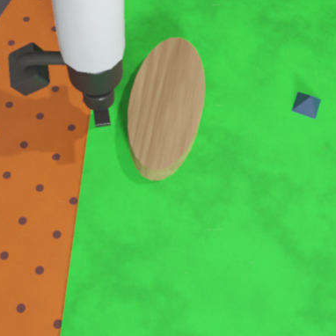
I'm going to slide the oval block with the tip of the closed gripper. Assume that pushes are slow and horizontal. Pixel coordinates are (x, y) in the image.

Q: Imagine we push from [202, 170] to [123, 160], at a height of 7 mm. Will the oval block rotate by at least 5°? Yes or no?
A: Yes
